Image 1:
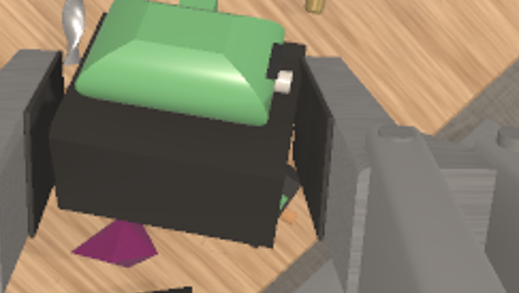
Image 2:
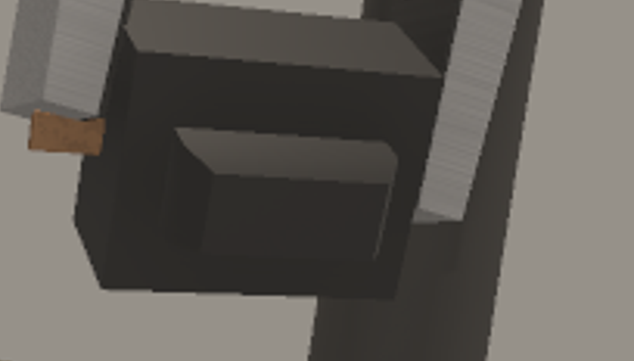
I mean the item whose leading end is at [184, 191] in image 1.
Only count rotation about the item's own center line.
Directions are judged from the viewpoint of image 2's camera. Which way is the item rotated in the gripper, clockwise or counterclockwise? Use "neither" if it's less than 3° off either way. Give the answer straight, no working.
counterclockwise
